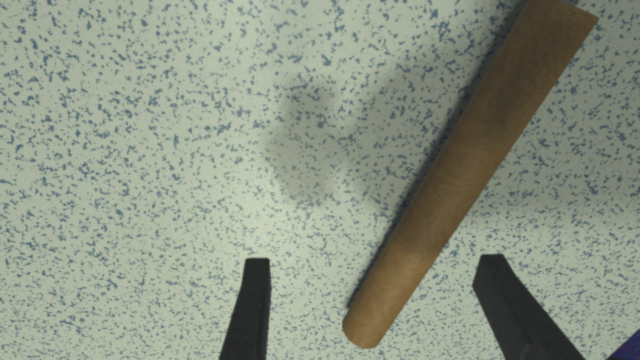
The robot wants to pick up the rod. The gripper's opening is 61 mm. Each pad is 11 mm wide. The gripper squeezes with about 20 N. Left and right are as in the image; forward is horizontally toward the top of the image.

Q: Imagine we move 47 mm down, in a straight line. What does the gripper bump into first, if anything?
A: The rod
